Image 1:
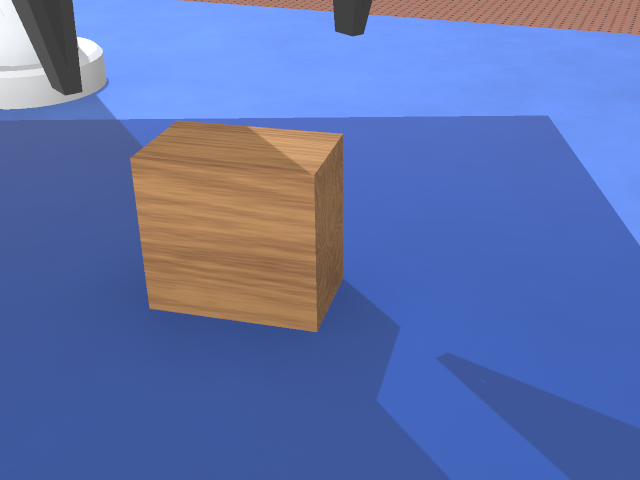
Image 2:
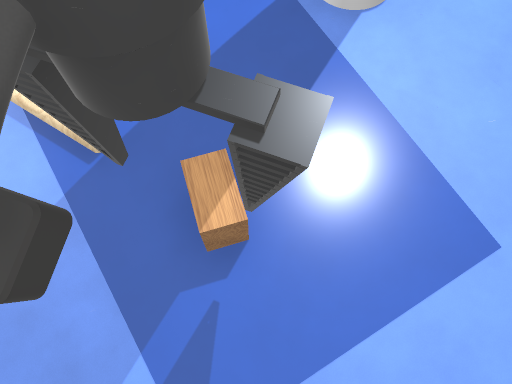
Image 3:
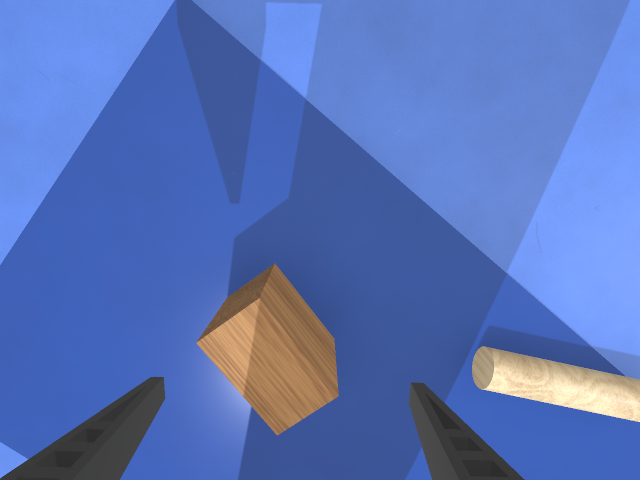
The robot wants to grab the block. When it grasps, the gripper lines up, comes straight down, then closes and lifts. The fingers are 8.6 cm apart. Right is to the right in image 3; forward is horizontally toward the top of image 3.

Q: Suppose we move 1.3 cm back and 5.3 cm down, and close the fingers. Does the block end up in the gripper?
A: Yes

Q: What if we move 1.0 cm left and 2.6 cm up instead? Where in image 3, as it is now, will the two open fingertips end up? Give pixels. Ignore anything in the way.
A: [89, 445] and [396, 451]

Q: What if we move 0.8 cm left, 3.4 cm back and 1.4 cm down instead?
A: [166, 441] and [376, 445]

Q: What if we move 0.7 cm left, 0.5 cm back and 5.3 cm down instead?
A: [196, 331] and [369, 335]

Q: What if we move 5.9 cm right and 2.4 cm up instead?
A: [335, 440] and [637, 447]

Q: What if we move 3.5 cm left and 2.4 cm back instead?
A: [75, 445] and [311, 450]

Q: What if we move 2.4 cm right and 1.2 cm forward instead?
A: [230, 357] and [480, 363]
